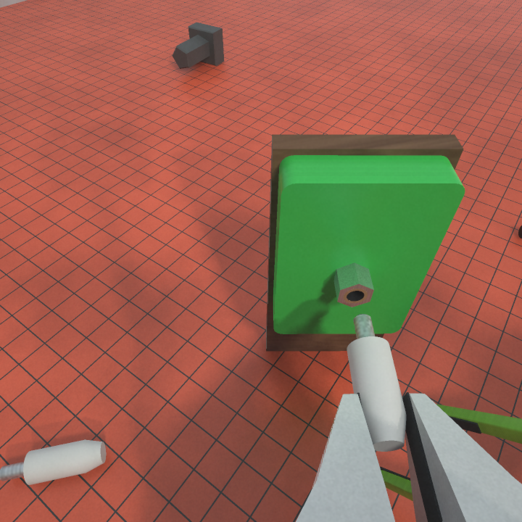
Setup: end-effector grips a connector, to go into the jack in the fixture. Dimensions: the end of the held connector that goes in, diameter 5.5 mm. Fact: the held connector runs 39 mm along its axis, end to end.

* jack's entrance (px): (355, 296)
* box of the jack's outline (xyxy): [346, 290, 364, 301]
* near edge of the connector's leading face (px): (361, 313)
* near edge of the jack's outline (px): (354, 290)
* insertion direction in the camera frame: [-0.01, -0.74, 0.67]
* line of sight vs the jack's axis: 54 degrees
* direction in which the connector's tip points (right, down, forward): [0.00, -0.73, 0.68]
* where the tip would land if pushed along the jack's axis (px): (357, 295)

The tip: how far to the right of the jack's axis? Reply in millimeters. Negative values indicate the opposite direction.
0.6

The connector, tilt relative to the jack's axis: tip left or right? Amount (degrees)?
0 degrees
